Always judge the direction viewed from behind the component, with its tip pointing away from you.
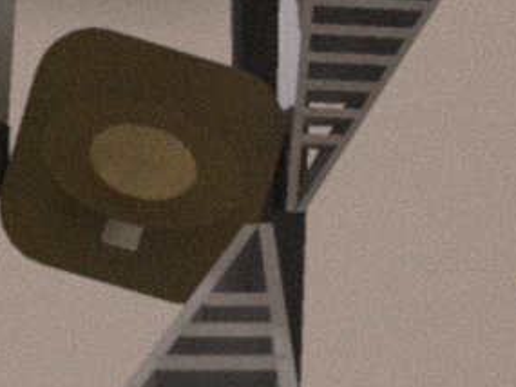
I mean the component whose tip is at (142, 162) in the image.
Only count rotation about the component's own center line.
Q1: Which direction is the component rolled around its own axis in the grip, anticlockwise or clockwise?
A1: Anticlockwise
